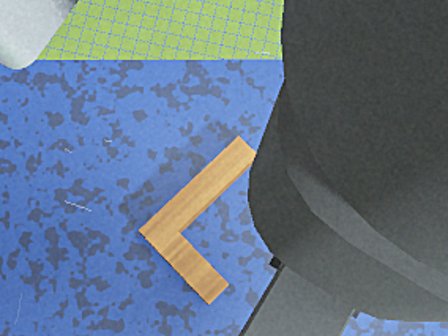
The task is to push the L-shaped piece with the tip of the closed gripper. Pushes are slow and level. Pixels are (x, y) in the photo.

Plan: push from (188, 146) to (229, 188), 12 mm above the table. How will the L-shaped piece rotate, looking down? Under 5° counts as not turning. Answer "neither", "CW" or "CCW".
CW
